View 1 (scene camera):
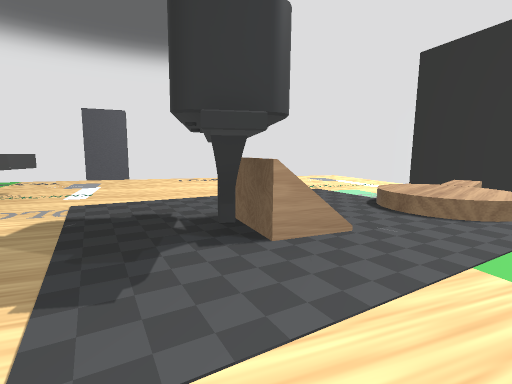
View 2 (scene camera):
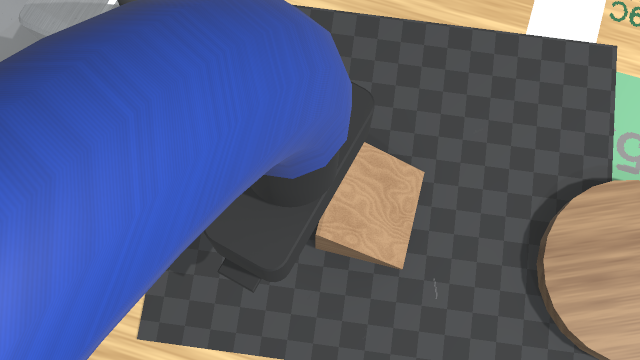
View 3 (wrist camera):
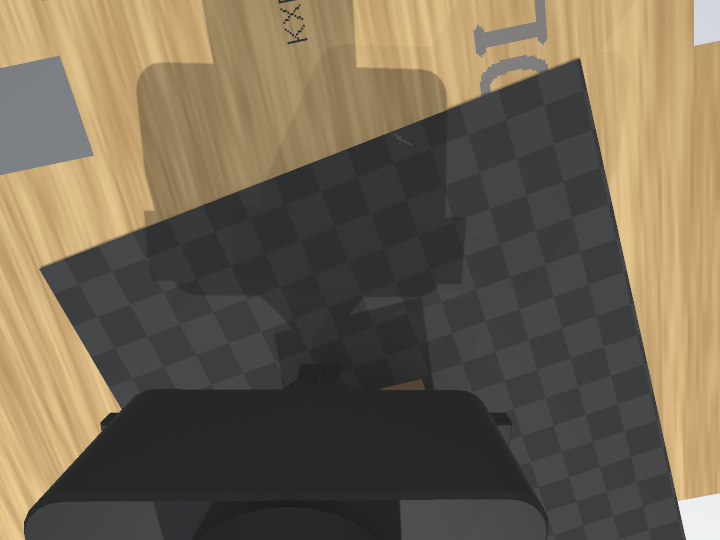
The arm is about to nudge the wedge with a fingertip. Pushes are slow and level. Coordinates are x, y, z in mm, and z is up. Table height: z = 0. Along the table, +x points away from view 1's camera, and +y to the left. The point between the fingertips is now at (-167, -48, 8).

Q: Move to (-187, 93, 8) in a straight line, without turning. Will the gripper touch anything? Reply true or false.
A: false
